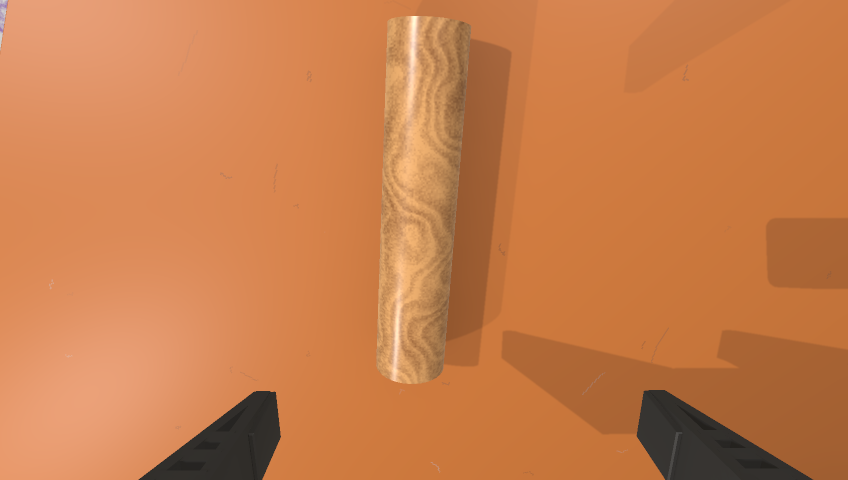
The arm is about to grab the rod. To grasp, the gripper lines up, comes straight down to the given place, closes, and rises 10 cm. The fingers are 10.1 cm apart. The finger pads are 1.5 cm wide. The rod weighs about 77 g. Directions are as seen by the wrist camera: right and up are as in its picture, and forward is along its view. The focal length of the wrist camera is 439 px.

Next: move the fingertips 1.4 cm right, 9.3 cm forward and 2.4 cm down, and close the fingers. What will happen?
The fingers miss it, and close on air.
